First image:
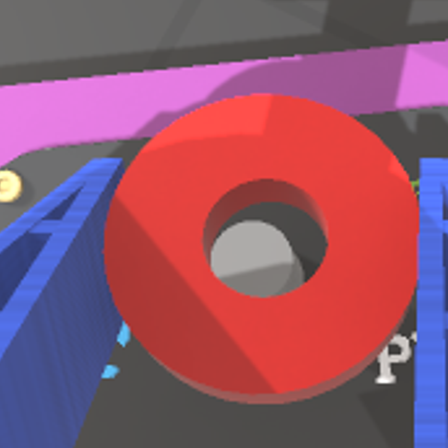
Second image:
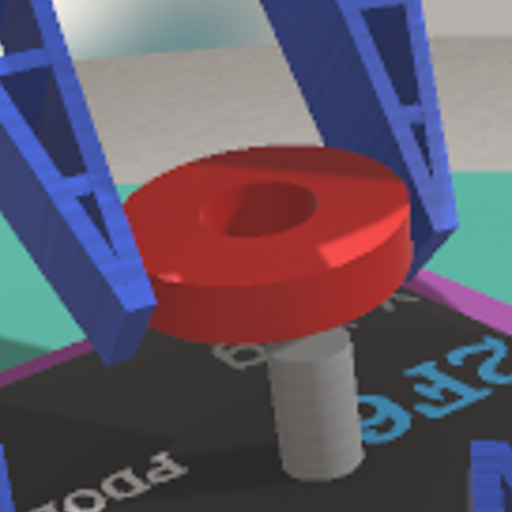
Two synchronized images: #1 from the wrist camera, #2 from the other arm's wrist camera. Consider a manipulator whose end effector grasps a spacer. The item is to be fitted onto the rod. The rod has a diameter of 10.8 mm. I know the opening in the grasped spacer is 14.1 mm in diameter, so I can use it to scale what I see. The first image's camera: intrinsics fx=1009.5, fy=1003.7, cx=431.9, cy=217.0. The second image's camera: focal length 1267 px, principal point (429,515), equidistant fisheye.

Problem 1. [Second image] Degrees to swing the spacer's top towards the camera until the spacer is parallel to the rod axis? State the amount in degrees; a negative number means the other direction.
-8
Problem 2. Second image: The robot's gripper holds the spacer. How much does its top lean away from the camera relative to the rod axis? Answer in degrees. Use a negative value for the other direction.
-8
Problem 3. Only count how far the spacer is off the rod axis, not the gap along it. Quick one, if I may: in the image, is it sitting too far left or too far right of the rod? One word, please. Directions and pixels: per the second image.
left
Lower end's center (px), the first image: (270,256)
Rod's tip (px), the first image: (251,260)
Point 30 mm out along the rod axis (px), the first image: (211,215)
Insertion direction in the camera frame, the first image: [-0.04, 0.20, 0.98]
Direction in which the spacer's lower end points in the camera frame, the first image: [-0.09, 0.32, 0.94]
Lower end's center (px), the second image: (265,264)
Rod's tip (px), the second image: (308,342)
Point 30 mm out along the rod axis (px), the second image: (281,113)
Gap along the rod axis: 11.3 mm
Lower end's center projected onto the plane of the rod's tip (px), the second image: (276,347)
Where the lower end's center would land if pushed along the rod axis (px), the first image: (280,270)
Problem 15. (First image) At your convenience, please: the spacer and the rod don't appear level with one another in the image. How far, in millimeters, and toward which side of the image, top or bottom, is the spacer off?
Toward the bottom, 1.2 mm
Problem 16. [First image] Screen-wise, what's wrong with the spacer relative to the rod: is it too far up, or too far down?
It's too far down on the screen.
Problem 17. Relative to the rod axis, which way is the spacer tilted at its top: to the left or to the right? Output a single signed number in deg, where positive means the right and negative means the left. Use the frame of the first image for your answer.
3
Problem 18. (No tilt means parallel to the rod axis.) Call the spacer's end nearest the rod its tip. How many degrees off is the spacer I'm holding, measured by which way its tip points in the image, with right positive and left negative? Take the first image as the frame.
-3°
